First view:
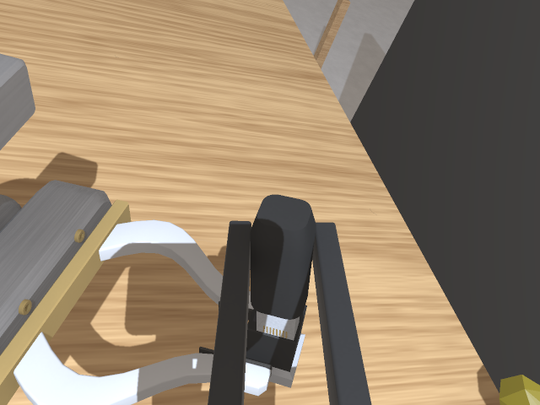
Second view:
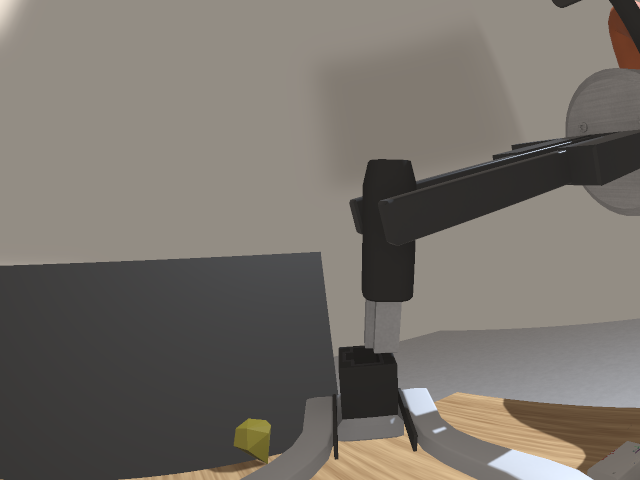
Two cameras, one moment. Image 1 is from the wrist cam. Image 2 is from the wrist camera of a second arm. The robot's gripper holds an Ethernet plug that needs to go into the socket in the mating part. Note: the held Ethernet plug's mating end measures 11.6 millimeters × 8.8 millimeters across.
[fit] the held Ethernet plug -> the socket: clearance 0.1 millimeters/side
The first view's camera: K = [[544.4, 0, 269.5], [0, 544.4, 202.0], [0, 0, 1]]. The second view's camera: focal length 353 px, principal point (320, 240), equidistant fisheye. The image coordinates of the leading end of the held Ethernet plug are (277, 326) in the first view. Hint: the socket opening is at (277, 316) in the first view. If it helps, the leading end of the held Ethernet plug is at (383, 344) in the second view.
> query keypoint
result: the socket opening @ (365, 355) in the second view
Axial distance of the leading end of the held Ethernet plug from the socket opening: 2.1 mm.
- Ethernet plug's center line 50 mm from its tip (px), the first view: (284, 213)
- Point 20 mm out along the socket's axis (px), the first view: (284, 274)
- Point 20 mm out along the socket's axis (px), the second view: (361, 286)
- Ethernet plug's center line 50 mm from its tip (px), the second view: (388, 163)
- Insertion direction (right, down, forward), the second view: [0.08, 0.99, 0.07]
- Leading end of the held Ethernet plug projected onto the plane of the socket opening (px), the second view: (383, 351)
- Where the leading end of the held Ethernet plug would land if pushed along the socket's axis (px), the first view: (277, 330)
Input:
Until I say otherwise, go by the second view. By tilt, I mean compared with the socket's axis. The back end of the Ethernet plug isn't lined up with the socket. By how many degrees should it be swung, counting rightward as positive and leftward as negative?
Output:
-5°
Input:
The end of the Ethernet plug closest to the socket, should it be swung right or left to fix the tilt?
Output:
It should be swung right.
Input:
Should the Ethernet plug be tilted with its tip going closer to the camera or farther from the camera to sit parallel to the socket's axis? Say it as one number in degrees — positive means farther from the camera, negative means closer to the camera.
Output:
-3
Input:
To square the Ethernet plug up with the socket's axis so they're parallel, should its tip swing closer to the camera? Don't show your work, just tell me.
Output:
Yes
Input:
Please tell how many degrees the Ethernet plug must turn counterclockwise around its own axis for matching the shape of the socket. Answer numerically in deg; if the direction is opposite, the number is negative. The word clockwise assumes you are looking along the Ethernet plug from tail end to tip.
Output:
0
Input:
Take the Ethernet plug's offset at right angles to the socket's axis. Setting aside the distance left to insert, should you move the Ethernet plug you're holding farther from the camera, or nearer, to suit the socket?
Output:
Nearer
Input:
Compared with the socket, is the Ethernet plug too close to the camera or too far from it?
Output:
Too far
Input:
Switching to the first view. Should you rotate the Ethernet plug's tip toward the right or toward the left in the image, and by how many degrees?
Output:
Toward the left, 4°
